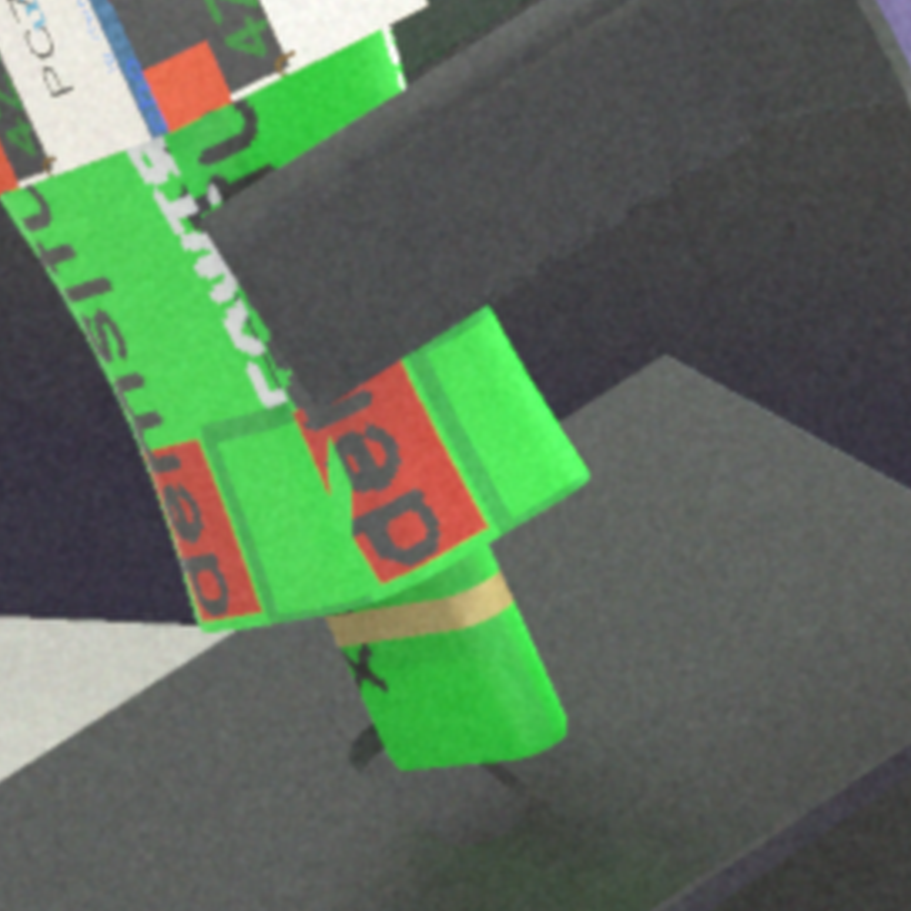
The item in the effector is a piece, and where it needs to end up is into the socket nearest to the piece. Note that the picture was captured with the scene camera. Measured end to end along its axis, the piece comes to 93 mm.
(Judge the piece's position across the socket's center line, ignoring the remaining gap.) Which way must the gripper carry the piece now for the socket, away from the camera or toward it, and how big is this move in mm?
Away from the camera, 4.7 mm.
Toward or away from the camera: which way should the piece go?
Away from the camera
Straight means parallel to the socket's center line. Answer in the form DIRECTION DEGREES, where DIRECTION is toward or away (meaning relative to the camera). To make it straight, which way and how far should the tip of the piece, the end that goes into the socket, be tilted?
away 20
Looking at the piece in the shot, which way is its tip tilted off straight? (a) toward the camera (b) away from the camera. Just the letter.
a
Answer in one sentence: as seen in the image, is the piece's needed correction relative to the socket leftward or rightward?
Its needed correction is leftward.
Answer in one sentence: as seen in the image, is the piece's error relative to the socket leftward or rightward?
Its error is rightward.
